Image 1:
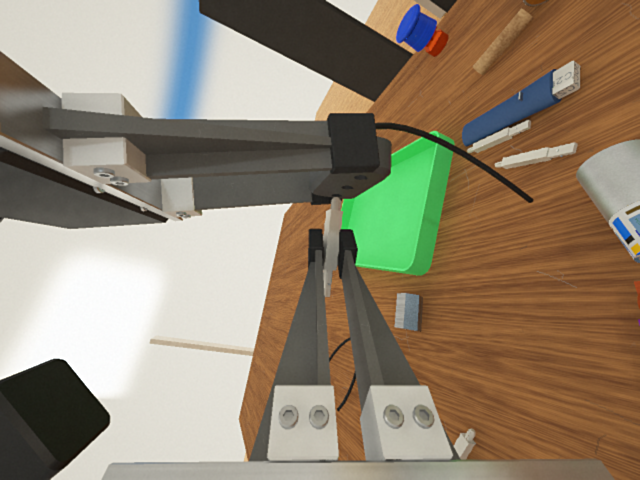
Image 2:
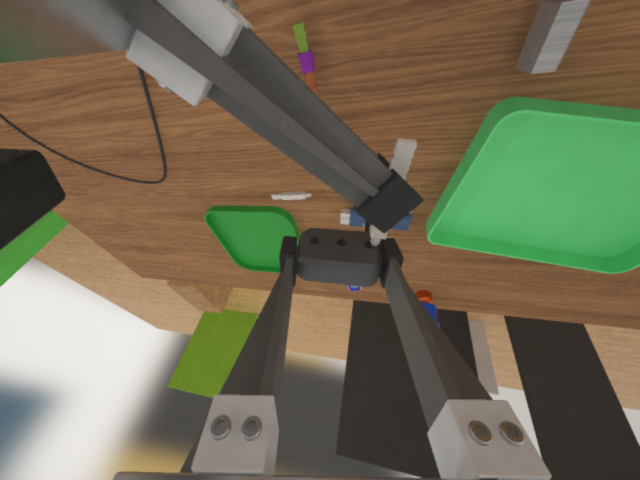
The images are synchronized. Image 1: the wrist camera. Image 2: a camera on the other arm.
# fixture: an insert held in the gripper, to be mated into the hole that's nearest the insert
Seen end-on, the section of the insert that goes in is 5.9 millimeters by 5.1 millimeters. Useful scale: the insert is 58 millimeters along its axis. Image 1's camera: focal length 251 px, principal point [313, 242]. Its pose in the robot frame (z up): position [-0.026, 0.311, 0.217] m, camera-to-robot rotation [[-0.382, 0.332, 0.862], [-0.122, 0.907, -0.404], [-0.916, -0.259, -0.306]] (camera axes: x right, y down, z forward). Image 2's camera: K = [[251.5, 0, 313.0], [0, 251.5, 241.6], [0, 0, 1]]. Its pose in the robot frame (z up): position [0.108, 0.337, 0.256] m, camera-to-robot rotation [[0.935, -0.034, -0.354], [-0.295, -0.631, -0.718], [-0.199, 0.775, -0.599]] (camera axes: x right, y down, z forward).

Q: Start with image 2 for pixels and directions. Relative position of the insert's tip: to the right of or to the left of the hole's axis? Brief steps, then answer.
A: Tip at [374, 243], hole at [369, 244]
Gap along the axis ≈ 0.4 mm
Pushed straight in, it lands at [374, 244]
Its miss has a component of 4.8 px right
Scale that way ≈ 1.83 px/mm
Offset = 4.8 / 1.83 = 2.6 mm
=> right
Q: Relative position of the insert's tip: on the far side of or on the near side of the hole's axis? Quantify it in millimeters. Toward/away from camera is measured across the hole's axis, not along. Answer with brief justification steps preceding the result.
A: Image 2: tip at [374, 243], hole at [369, 244]
Image 1: tip at [336, 197], hole at [336, 195]
Let g be the gap along the axis, d the offset away from image 2's camera, and s the offset to the right in image 2
s ≈ 2.6 mm
In image 2 it looks 1.1 mm out along the axis: 0.75 g + 0.67 d - 0.01 s = 1.1
In image 1 it looks -0.2 mm across the axis (right is positive): 0.87 d - 0.49 s = -0.2
Solving: g = 0.4 mm, d = 1.2 mm
=> far side, 1.2 mm
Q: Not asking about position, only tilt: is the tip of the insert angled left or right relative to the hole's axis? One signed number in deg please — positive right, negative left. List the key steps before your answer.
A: Tip at [374, 243]
50 mm back along its center line: [401, 160]
If it were straight, that would be at [392, 157]
The difference has a component of 9.2 px right
At about 2.45 px/mm, that's 9.2 / 2.45 = 3.8 mm
Its back end leans asin(3.8 / 50) = 4° that way, so its tip points left
=> -4
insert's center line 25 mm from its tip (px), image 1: [331, 239]
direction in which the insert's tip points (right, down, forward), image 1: [0.11, -0.99, 0.06]
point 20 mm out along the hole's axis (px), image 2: [374, 216]
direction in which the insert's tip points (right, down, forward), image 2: [-0.05, 0.71, 0.71]
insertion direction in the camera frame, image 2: [0.01, 0.74, 0.67]
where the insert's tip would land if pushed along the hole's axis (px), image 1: [336, 196]
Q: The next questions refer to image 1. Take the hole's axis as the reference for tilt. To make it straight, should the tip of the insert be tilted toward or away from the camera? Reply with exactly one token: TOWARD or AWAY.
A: AWAY
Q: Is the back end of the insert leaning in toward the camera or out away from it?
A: away
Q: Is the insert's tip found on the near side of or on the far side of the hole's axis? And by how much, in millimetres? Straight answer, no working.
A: far side, 2.9 mm
